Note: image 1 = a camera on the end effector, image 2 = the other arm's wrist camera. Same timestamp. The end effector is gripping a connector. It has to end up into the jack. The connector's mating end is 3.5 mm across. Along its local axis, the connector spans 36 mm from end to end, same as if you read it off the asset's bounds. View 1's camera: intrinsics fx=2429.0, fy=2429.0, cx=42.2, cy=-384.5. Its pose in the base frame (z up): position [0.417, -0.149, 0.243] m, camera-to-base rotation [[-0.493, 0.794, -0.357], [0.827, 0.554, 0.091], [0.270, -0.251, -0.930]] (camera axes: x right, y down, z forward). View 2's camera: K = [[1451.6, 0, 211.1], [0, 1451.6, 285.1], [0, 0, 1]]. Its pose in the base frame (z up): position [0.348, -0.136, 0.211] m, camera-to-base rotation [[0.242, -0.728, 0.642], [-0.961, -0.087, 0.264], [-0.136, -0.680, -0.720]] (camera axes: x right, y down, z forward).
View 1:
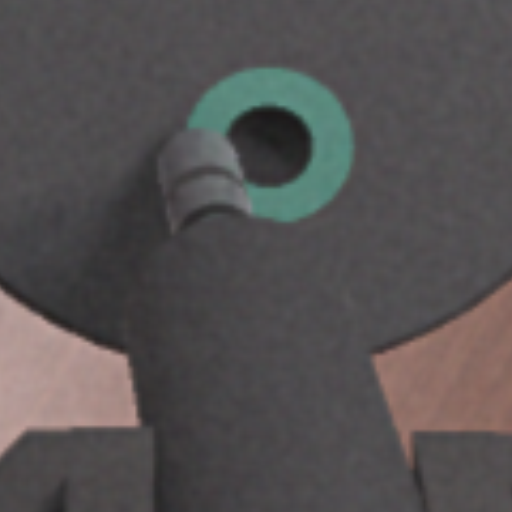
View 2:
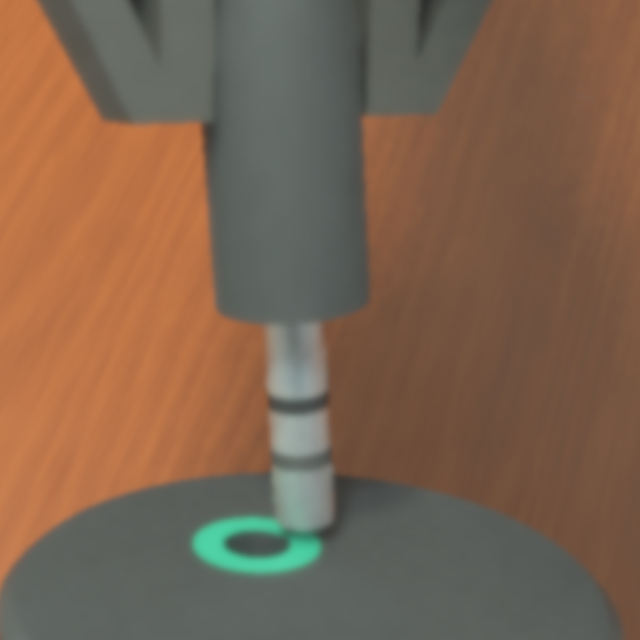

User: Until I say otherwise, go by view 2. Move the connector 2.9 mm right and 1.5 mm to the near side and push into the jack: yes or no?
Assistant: No. That move goes the wrong way. Tilt the connector's tail end 5 degrees right and 2 degrees to the far side, pivoting on its leading end. Move the connector 2.9 mm left and 1.5 mm to the near side. Then push it straight in.
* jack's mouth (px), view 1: (268, 146)
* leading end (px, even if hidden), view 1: (196, 159)
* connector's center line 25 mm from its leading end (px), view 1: (278, 481)
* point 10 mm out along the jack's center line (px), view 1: (279, 254)
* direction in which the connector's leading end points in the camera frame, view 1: [-0.05, -0.22, 0.97]
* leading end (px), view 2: (305, 525)
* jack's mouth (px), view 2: (256, 544)
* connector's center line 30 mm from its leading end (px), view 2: (275, 17)
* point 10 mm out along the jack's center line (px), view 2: (261, 382)
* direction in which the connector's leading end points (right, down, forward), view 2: [0.07, 0.96, 0.28]
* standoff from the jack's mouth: 0.7 mm
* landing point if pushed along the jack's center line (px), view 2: (305, 535)
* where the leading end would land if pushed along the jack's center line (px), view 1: (195, 152)
